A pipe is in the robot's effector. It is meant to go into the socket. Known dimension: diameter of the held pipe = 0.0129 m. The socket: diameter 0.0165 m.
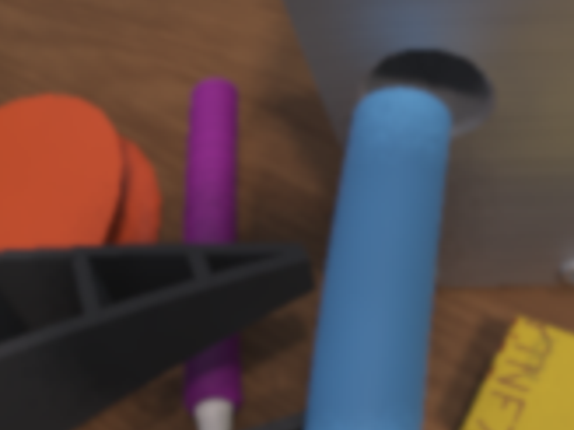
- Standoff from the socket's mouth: 4.1 mm
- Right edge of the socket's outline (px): (487, 104)
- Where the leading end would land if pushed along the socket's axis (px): (406, 97)
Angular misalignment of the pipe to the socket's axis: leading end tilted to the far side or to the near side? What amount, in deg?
0.0 degrees
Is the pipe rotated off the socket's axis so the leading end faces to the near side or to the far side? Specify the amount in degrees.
0.0 degrees
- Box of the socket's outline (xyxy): [365, 53, 488, 134]
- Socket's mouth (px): (426, 96)
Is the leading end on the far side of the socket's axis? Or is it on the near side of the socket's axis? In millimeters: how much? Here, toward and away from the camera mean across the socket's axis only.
Far side, 0.8 mm
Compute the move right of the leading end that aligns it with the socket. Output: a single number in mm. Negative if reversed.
+2.7
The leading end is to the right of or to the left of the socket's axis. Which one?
Left
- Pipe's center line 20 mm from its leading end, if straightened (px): (383, 245)
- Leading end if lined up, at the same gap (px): (423, 118)
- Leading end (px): (402, 120)
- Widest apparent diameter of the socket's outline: 123 px
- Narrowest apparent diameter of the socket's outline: 80 px
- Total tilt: 0.1 degrees
